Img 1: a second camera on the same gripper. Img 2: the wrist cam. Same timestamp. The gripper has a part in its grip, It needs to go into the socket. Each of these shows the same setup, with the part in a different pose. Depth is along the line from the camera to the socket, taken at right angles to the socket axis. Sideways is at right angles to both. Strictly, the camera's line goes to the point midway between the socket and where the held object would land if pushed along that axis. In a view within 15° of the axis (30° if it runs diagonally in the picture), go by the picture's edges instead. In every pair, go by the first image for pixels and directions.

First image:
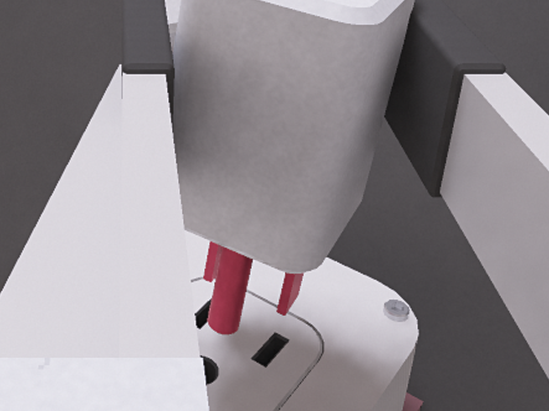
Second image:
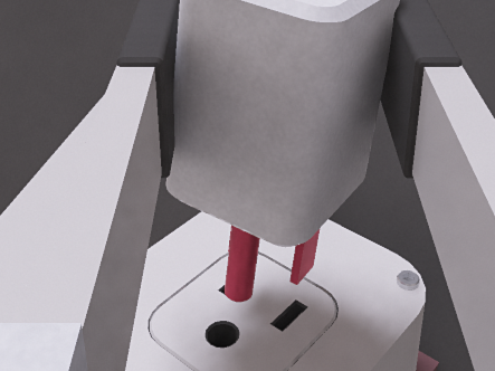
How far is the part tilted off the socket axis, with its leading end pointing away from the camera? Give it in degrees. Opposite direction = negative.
-4
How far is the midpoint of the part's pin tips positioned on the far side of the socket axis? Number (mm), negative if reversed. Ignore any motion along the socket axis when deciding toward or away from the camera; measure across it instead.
-0.5
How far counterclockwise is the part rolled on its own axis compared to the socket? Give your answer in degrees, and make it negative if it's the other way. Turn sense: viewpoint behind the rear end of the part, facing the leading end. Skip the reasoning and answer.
9
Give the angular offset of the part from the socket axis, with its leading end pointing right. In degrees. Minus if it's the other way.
-6

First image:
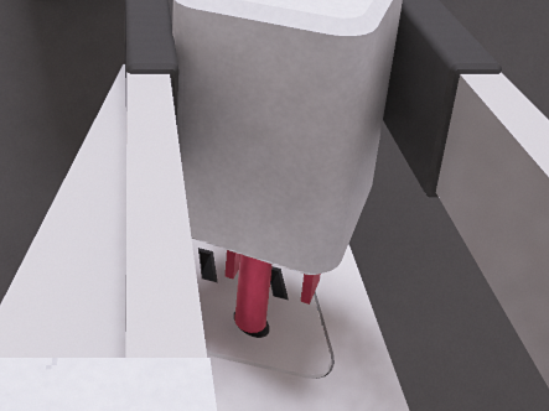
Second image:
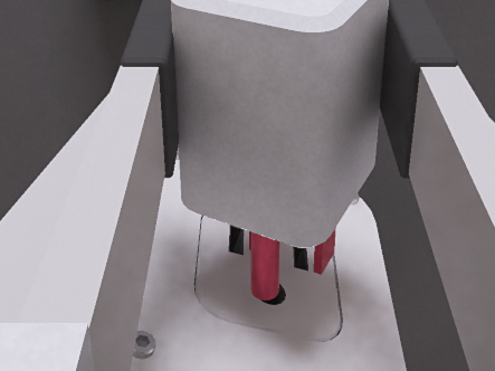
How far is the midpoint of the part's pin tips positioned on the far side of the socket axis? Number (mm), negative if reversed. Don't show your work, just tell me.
-2.6
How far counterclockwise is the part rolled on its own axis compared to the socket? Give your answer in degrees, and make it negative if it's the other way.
-27
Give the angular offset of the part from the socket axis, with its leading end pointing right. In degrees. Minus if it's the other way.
17

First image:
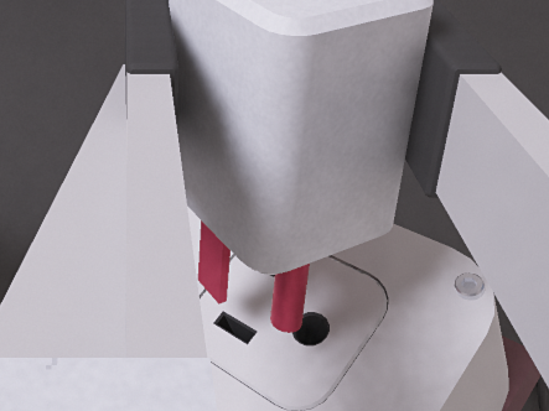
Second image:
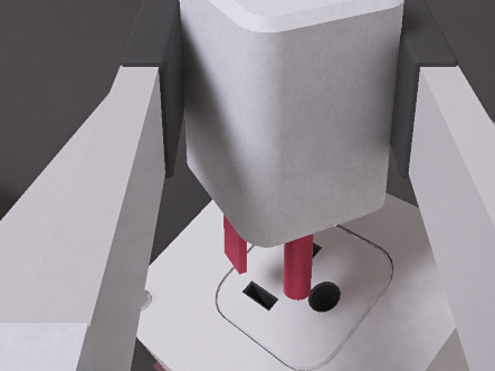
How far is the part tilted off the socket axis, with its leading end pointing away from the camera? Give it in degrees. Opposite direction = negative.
-7
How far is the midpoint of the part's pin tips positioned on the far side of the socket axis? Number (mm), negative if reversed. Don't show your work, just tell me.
-1.6
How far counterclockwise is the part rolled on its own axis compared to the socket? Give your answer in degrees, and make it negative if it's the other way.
-16
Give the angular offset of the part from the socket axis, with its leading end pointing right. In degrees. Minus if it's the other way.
-23

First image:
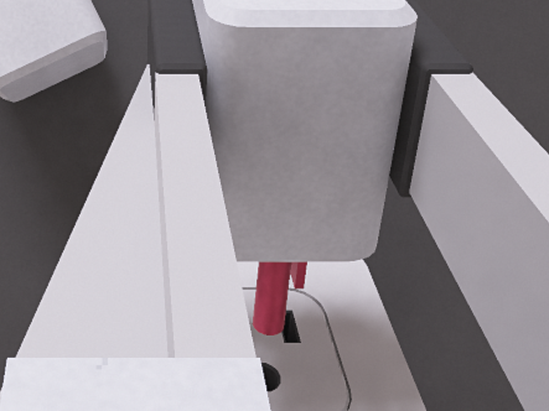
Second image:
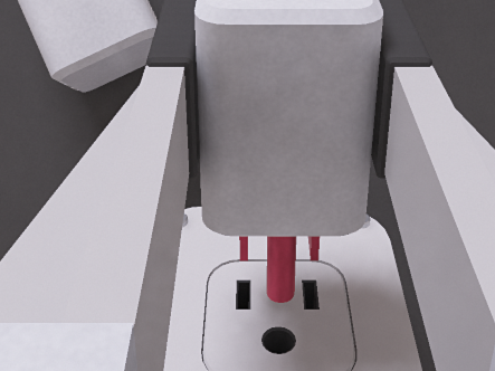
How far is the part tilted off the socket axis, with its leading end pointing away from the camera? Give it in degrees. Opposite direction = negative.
0
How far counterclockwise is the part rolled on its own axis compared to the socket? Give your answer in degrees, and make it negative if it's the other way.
0
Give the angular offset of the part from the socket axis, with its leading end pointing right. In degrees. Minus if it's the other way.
0
